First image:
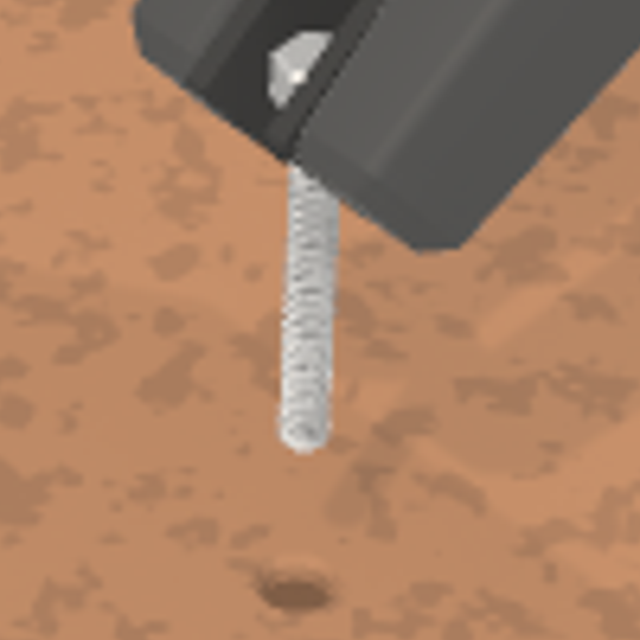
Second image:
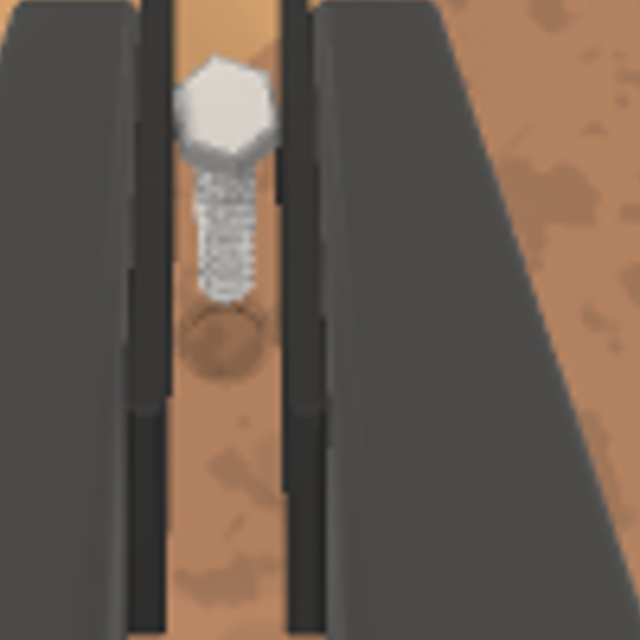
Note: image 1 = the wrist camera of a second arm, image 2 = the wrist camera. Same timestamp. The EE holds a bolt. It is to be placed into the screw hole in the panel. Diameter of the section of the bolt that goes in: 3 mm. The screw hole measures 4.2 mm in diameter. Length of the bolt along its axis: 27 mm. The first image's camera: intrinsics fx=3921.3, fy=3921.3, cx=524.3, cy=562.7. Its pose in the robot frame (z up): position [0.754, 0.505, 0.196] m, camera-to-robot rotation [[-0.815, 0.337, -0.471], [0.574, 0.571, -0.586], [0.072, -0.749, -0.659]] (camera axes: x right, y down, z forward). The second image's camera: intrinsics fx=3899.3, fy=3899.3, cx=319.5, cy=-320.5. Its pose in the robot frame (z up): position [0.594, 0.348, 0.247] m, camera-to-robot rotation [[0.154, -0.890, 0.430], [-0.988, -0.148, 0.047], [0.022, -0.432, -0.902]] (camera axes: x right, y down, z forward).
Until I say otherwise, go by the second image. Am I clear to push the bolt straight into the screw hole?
Yes. It's lined up and straight, so slide it straight in.
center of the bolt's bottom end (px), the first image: (303, 436)
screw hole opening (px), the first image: (297, 582)
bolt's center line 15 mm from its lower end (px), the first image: (312, 231)
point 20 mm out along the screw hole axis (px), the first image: (308, 322)
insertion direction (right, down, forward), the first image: [-0.07, 0.75, 0.66]
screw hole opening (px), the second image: (225, 338)
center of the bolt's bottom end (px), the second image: (225, 277)
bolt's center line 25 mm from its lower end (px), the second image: (225, 120)
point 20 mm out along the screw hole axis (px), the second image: (225, 227)
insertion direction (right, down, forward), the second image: [-0.02, 0.43, 0.90]
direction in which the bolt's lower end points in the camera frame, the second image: [-0.02, 0.43, 0.90]
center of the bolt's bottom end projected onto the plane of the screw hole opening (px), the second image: (225, 338)
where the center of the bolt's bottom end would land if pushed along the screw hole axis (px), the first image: (297, 582)
